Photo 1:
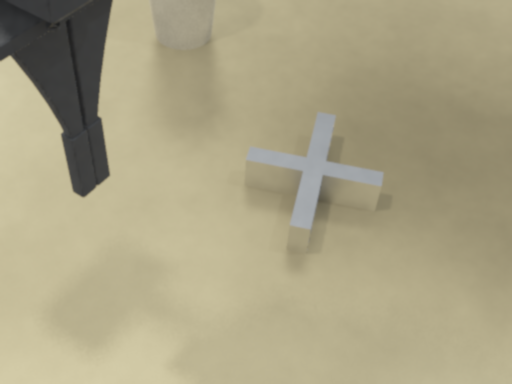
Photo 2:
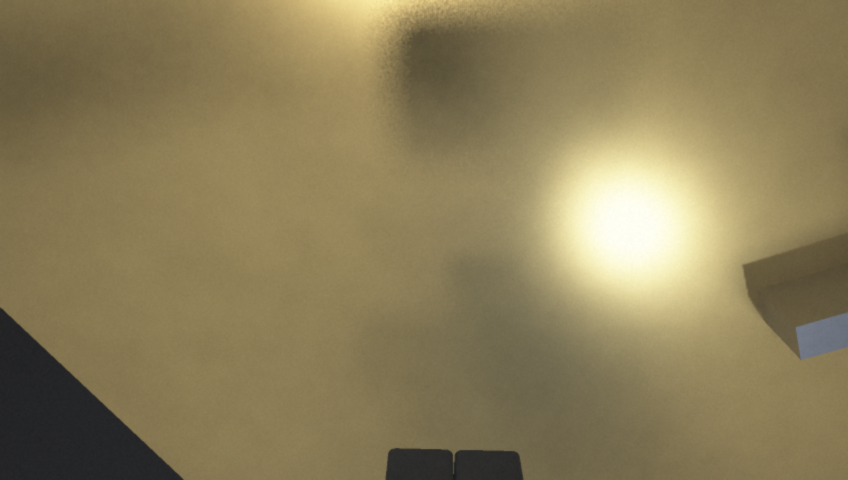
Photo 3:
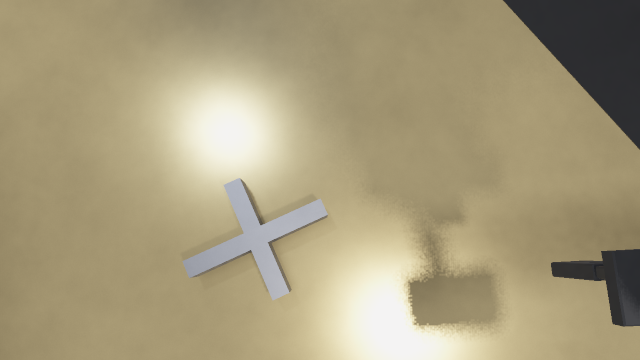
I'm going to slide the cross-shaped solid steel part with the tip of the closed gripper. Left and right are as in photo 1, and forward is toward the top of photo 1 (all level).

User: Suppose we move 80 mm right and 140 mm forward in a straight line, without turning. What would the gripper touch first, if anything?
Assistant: Nothing
